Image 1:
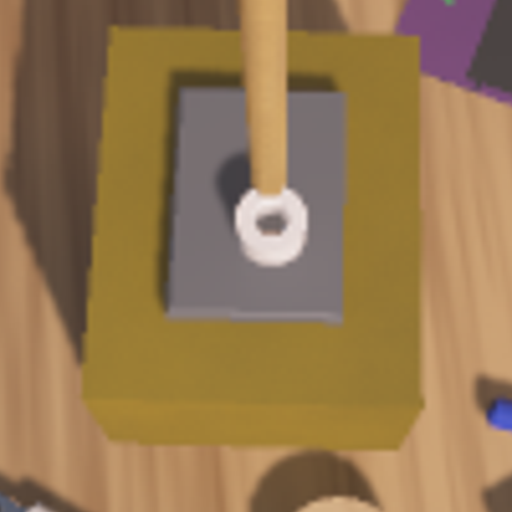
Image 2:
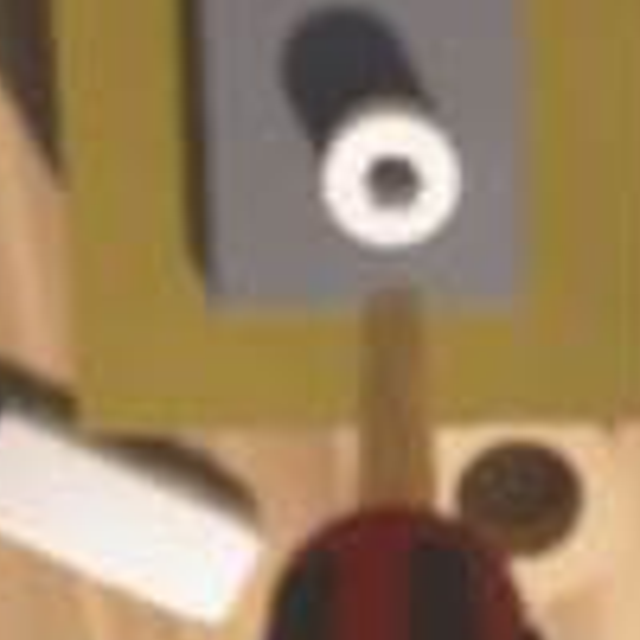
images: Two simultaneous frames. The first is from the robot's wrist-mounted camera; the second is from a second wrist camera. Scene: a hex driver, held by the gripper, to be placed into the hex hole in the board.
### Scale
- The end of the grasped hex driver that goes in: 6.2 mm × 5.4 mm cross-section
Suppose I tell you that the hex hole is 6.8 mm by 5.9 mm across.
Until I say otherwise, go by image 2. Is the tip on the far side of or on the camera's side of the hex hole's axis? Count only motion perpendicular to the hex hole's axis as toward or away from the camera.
Far side
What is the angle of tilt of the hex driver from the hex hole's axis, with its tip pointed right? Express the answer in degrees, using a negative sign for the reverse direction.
1
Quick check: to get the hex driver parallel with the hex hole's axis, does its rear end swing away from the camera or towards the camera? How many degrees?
4° away
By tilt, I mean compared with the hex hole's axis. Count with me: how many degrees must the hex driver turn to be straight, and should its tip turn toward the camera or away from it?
4 degrees, toward the camera.
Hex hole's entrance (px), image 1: (271,217)
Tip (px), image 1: (269,183)
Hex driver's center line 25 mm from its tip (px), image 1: (266,115)
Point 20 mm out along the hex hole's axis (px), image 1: (271,181)
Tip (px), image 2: (395,311)
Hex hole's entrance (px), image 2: (390,181)
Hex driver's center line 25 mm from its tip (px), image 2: (395,388)
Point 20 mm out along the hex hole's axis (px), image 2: (395,236)
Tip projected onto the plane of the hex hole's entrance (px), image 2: (389,219)
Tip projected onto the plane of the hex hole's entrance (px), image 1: (269,238)
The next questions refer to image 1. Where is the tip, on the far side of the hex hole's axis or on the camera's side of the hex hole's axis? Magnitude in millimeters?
4 mm to the camera's side
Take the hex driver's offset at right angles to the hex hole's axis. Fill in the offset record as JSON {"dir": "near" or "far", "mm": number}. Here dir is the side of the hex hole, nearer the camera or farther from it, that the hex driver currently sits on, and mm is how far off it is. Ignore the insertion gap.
{"dir": "near", "mm": 4}
